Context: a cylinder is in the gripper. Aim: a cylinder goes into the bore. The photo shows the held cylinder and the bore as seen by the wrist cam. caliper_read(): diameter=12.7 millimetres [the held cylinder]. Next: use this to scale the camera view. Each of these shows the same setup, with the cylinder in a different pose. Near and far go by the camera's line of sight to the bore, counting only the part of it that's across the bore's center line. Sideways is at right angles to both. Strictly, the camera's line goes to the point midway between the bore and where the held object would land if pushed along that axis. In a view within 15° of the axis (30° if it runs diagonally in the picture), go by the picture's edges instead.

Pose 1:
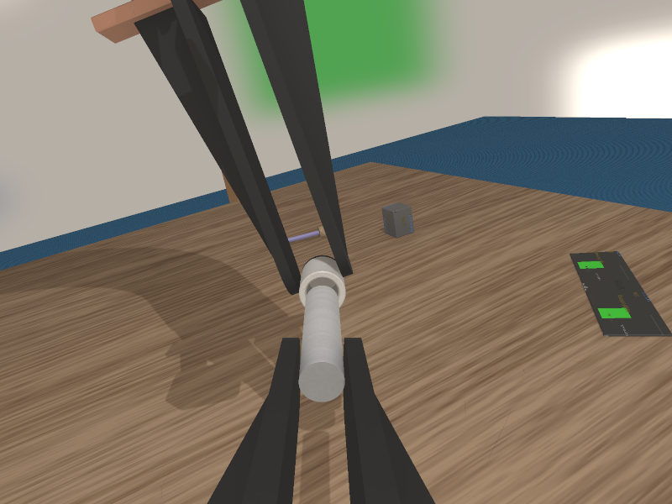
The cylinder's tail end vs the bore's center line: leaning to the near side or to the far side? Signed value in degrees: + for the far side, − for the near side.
2
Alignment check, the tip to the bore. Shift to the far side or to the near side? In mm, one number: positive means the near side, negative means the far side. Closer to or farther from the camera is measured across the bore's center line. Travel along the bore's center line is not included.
0.1
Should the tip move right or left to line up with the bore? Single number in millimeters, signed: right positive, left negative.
0.1

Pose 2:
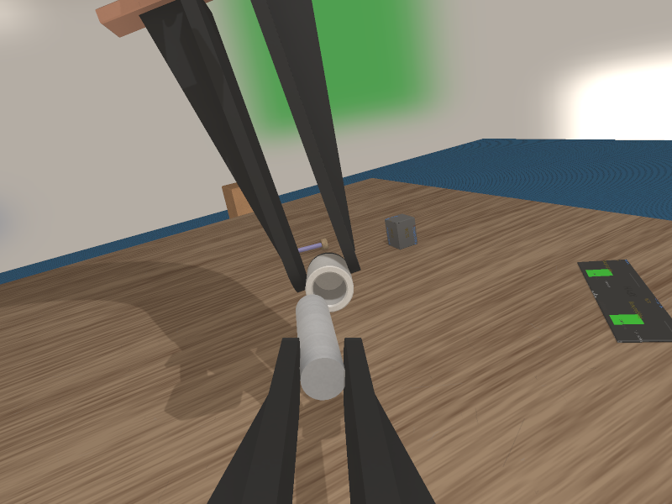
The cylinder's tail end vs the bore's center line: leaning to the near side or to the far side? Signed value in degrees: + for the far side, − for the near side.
0
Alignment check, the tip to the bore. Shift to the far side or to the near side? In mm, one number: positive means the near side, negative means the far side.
8.0
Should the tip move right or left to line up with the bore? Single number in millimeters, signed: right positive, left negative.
6.6

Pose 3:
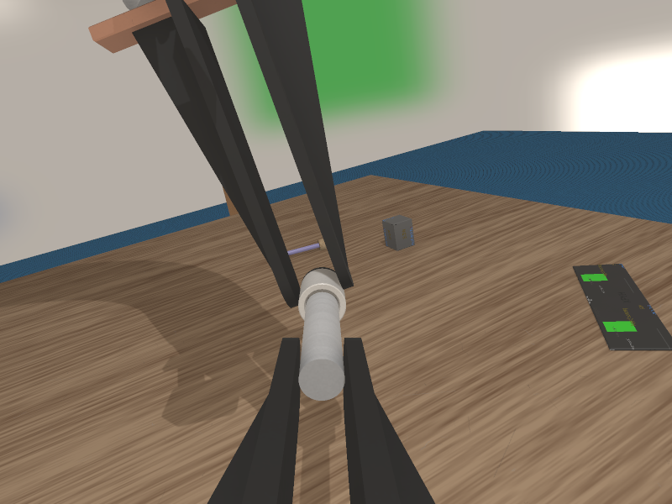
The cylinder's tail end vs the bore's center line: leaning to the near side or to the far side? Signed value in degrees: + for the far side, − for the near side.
0
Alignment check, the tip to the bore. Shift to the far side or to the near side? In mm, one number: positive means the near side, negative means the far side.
-0.1
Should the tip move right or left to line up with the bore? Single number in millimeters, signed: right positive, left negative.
0.0

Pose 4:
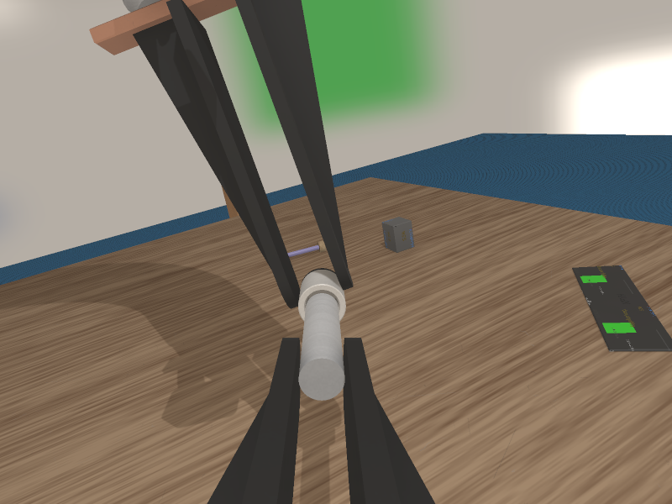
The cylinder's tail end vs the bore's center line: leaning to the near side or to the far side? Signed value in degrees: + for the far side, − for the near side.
0
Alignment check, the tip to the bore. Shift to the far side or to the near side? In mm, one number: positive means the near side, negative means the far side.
0.0
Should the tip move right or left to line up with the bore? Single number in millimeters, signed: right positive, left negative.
0.0

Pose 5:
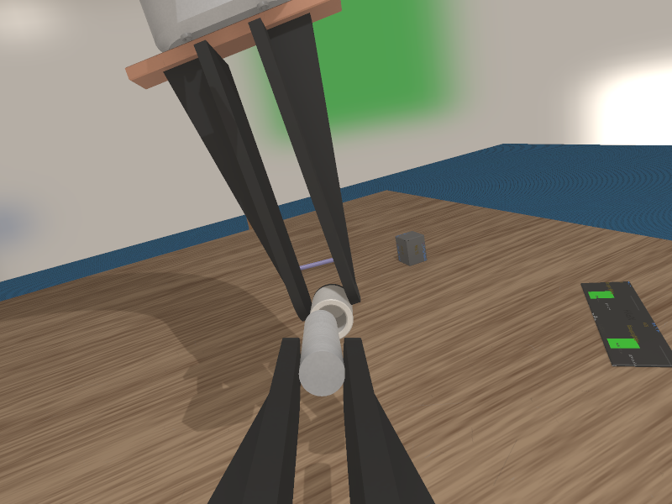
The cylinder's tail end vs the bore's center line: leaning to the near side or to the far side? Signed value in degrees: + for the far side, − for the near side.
-8
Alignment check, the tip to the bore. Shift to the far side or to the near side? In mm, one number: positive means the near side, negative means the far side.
-3.4
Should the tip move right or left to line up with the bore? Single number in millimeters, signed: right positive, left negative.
4.0

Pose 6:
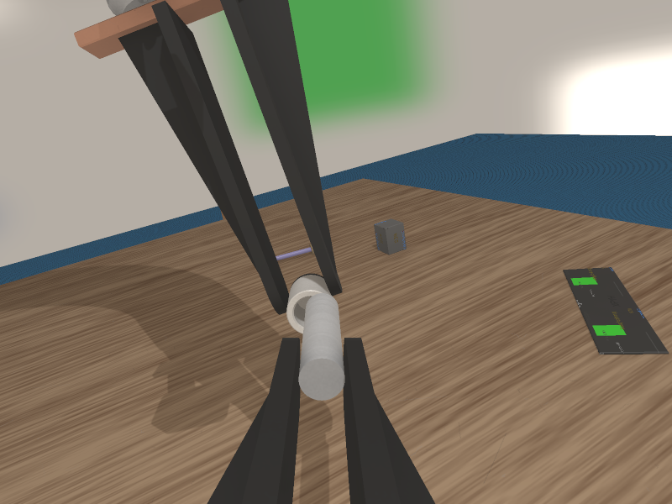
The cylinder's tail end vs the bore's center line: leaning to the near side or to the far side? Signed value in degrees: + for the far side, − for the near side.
0
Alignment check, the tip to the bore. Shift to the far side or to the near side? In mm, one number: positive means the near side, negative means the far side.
-1.9
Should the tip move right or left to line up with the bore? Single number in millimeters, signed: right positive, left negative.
-4.4

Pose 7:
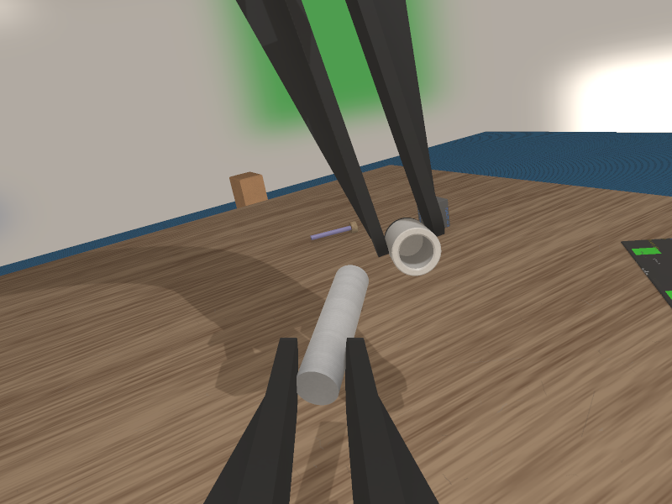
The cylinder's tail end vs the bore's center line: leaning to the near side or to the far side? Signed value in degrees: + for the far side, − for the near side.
10
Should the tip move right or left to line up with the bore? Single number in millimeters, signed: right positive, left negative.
26.1

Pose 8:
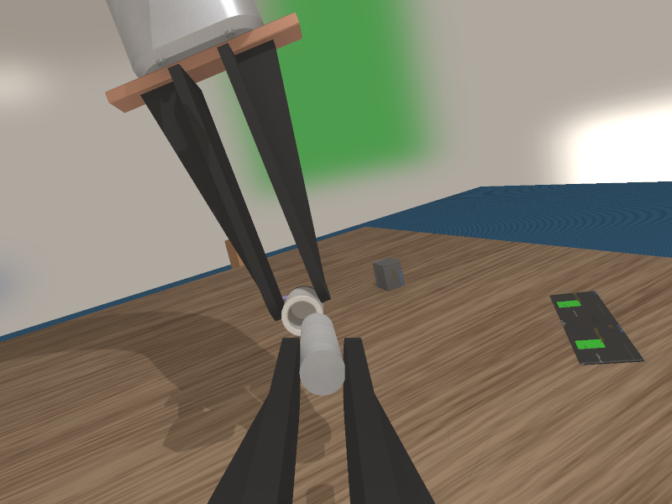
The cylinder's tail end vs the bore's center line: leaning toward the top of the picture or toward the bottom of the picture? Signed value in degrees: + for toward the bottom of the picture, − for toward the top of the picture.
-3
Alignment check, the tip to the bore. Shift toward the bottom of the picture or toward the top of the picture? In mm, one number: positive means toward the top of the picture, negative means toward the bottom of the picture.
-1.8
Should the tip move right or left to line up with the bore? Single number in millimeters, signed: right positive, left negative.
-7.1
